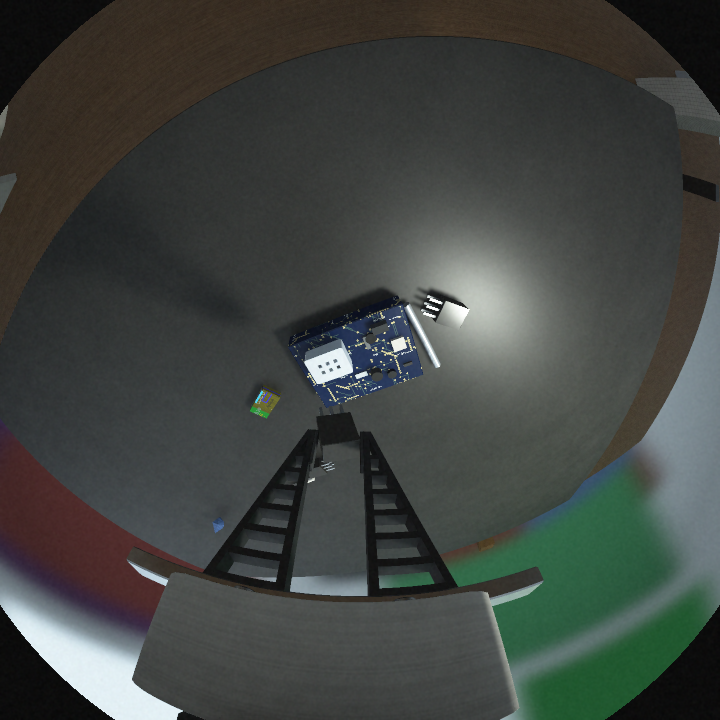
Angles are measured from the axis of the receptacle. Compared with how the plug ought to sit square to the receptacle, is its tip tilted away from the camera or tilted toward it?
Away from the camera
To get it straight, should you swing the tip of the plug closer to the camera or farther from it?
closer
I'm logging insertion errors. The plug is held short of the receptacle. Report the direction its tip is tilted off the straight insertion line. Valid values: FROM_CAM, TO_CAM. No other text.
FROM_CAM
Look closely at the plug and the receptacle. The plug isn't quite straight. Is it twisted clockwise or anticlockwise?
clockwise
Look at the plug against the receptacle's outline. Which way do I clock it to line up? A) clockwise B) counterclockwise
B
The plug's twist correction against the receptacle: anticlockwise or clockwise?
The twist correction is anticlockwise.
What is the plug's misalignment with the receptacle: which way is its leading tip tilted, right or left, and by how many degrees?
Left, 8 degrees
